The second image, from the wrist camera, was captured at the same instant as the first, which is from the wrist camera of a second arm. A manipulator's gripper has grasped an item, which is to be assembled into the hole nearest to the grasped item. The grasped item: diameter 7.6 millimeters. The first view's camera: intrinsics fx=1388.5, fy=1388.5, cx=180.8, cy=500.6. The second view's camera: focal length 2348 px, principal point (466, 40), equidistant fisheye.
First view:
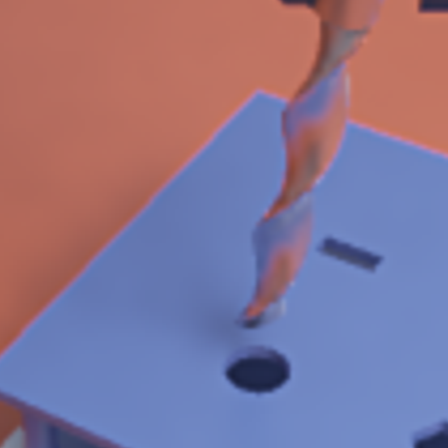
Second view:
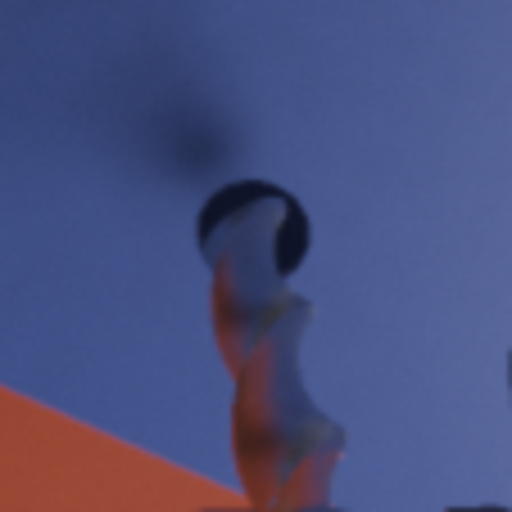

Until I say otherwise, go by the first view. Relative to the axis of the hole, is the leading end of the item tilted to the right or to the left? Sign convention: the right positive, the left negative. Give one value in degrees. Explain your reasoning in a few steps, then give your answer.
Leading end at (259, 316)
30 mm back along its center line: (306, 145)
If it were straight, that would be at (273, 129)
The difference has a component of 34.1 px to the right
At about 8.49 px/mm, that's 34.1 / 8.49 = 4.0 mm
Its back end leans asin(4.0 / 30) = 8° that way, so its leading end points to the left
Answer: -8

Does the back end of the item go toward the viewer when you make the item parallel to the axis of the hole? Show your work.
Leading end at (259, 316)
30 mm back along its center line: (306, 145)
If it were straight, that would be at (273, 129)
The difference has a component of 12.1 px toward the viewer
At about 5.09 px/mm, that's 12.1 / 5.09 = 2.4 mm
Its back end leans asin(2.4 / 30) = 5° that way, so its leading end points away from the viewer
Answer: no

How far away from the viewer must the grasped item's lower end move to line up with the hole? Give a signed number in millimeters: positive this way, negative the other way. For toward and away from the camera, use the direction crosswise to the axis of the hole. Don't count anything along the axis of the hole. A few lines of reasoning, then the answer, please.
The first view: leading end at (259, 316), hole at (257, 369)
The second view: leading end at (245, 228), hole at (253, 234)
Let g be the gap along the axis, d the offset away from the first view's camera, and s the offset to the right in the first view
s ≈ -0.2 mm
In the first view it looks 7.1 mm out along the axis: 0.71 g + 0.7 d = 7.1
In the second view it looks -0.4 mm out along the axis: 0.33 g - 0.93 d - 0.14 s = -0.4
Solving: g = 7.1 mm, d = 3.0 mm
Answer: -3.0
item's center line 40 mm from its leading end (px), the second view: (298, 483)
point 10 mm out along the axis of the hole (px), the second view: (246, 276)
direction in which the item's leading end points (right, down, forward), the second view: [-0.17, -0.33, 0.93]
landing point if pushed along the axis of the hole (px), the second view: (250, 199)
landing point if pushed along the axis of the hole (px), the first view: (256, 354)
